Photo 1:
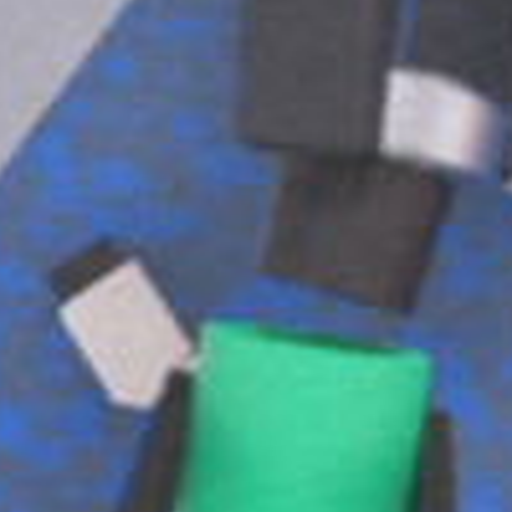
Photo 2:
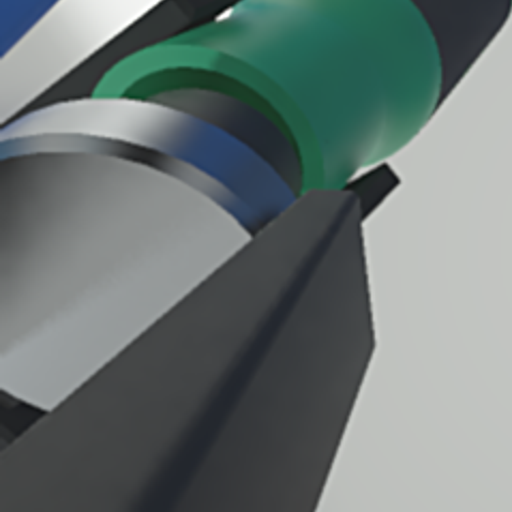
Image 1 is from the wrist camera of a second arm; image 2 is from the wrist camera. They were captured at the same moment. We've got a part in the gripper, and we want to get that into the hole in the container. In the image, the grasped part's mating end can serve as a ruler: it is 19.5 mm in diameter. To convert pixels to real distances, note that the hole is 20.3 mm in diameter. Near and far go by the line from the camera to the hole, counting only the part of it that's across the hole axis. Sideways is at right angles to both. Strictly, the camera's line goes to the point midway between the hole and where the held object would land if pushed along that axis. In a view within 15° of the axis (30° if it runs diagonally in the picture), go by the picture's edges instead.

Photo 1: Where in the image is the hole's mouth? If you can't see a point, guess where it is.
(316, 340)
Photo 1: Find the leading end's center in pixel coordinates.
(333, 295)
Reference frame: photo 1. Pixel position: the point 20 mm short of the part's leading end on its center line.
(382, 120)
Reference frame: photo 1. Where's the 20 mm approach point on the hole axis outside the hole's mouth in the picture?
(344, 157)
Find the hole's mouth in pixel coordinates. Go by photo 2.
(207, 159)
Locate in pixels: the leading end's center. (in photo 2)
(209, 172)
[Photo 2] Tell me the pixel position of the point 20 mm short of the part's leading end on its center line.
(130, 271)
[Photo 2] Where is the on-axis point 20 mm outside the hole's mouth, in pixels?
(99, 236)
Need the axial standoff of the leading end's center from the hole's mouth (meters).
0.0050 m
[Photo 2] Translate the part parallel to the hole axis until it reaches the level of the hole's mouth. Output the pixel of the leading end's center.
(230, 156)
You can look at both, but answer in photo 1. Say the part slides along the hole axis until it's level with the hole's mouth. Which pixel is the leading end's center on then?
(326, 340)
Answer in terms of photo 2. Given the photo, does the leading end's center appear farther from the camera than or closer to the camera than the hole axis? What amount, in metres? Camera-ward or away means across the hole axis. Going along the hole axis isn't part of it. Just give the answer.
closer, 0.0023 m
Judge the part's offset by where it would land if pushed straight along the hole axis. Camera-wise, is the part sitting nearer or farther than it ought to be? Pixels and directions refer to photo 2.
nearer
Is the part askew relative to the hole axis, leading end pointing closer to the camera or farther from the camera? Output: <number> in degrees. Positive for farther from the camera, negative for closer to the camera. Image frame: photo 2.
4
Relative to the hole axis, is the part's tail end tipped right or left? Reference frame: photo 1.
right
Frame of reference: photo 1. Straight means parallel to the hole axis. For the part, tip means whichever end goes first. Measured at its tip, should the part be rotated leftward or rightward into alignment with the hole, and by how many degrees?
Rightward, 7°
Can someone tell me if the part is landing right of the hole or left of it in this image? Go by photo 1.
It's landing right of it.
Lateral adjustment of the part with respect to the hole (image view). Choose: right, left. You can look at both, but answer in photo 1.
Left
